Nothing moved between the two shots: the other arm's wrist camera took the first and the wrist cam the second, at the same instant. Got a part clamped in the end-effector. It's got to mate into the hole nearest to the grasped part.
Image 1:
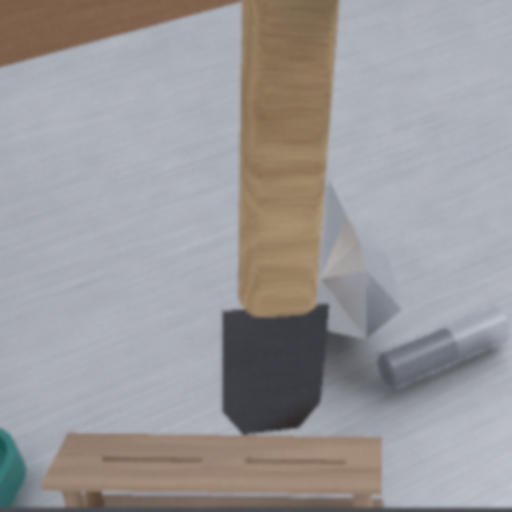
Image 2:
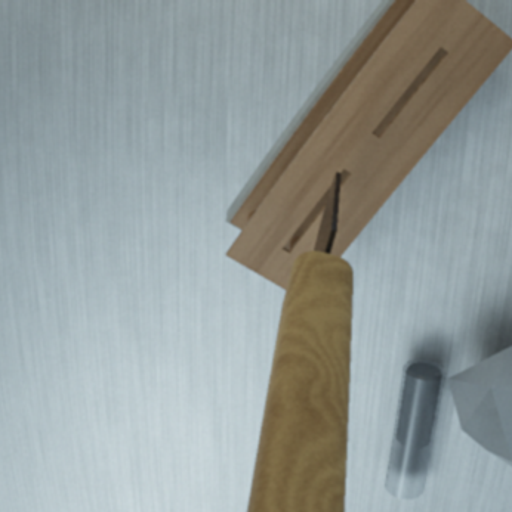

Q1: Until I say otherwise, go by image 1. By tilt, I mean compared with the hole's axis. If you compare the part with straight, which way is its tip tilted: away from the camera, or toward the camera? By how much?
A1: Away from the camera, 4 degrees
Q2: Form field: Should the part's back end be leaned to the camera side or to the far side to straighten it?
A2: The back end should be leaned 4° to the far side.
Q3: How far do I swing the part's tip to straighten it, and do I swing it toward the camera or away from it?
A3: 4°, toward the camera
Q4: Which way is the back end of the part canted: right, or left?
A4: It's canted right.
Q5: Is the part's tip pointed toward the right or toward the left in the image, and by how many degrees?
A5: Toward the left, 6°
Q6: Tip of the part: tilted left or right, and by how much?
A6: Left by 6°
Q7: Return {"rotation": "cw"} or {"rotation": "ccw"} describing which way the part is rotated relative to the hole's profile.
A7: {"rotation": "ccw"}
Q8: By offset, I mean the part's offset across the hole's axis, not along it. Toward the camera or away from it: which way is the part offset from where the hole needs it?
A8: Toward
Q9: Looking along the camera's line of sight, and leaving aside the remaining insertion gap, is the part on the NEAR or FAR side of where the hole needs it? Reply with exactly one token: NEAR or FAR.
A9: NEAR
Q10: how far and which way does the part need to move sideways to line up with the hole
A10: 6 mm right
